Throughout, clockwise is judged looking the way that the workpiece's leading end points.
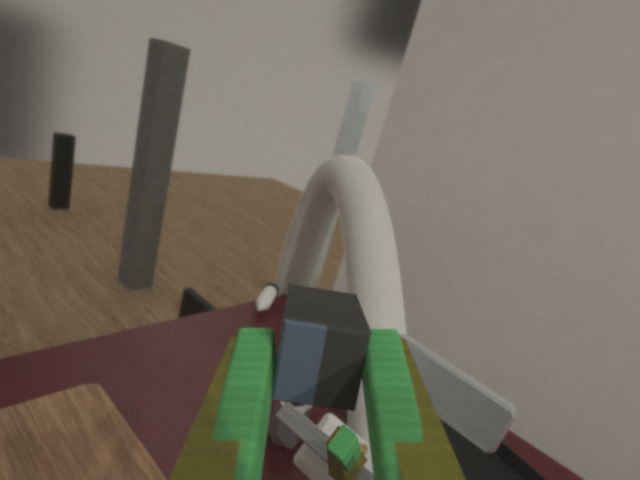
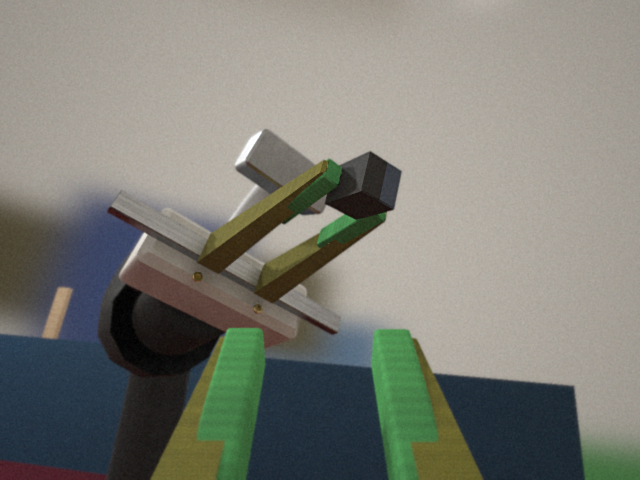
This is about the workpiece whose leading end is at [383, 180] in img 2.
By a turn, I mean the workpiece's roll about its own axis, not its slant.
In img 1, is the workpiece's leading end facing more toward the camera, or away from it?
Away
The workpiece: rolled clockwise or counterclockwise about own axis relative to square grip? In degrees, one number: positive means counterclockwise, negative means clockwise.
-9
